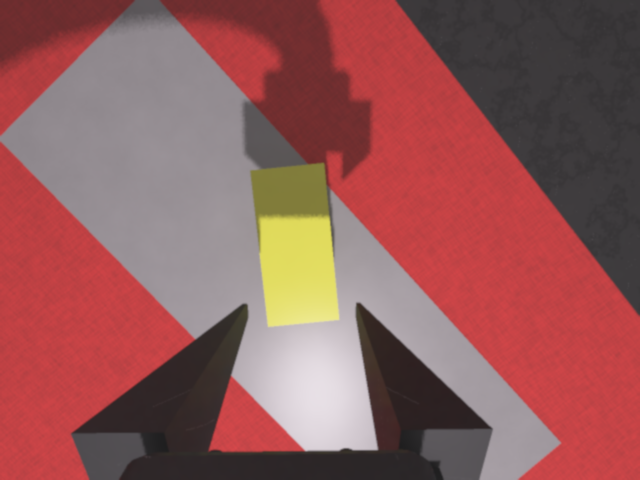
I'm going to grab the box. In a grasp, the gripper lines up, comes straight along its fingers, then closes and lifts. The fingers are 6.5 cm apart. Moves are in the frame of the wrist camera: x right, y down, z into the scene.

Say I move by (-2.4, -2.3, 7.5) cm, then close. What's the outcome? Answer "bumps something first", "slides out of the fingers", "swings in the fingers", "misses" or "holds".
bumps something first
